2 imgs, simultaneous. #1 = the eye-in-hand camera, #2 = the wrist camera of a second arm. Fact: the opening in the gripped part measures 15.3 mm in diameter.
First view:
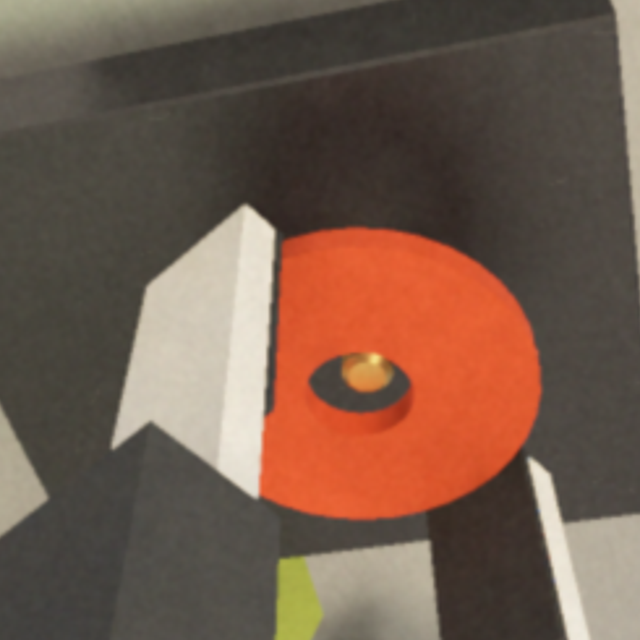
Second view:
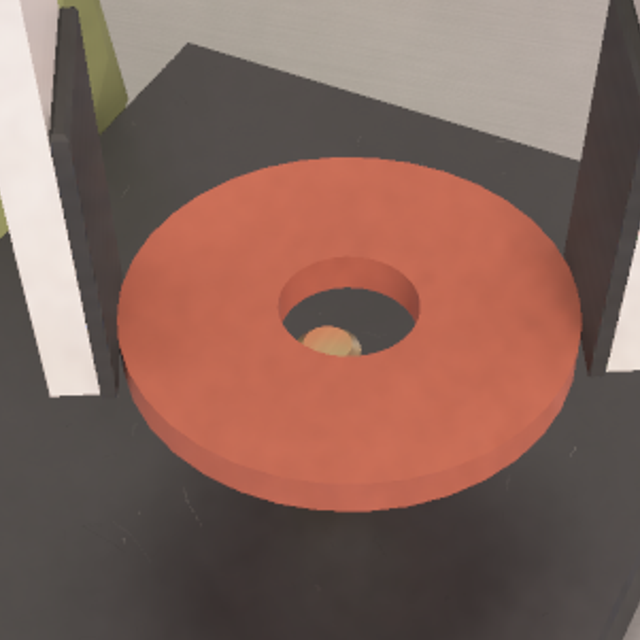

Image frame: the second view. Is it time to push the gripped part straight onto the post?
Yes. It's lined up and straight, so guide it straight on.

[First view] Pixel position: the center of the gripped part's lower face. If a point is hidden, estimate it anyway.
x=359, y=373

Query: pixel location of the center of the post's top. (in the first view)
x=367, y=377

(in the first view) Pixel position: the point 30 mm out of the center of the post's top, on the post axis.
x=365, y=537

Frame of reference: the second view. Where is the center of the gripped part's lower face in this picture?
x=348, y=335

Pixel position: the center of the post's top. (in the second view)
x=327, y=343

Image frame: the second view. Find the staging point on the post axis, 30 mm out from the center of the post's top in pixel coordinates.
x=325, y=118

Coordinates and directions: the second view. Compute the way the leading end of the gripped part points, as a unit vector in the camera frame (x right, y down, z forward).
[0.00, 0.61, 0.79]

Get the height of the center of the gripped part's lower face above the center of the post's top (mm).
1.8 mm

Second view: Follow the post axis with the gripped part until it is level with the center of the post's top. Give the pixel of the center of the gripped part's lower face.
x=348, y=347

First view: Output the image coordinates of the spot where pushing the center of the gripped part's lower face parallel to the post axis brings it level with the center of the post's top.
x=359, y=365

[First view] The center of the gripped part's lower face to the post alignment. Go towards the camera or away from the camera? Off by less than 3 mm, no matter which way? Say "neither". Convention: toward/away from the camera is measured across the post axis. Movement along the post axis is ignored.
neither
